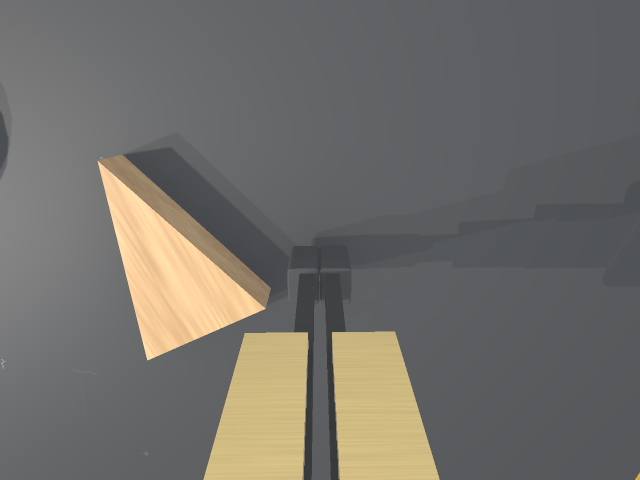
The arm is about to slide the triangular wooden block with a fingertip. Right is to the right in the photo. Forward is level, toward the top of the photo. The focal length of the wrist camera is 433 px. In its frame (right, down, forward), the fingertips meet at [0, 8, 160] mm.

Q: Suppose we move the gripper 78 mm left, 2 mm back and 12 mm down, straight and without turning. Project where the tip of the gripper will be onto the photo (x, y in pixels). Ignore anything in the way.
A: [121, 256]

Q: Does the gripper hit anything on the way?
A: Yes
